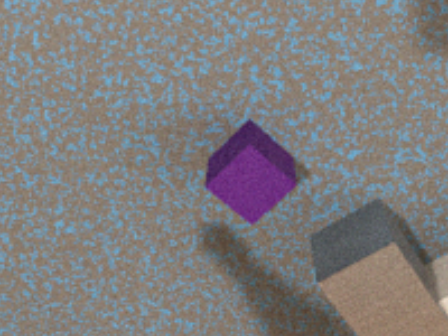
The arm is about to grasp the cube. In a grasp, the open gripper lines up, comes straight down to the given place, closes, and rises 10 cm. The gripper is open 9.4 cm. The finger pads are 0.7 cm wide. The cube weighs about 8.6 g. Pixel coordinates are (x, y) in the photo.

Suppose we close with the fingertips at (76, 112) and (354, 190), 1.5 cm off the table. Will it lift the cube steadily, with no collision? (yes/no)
yes
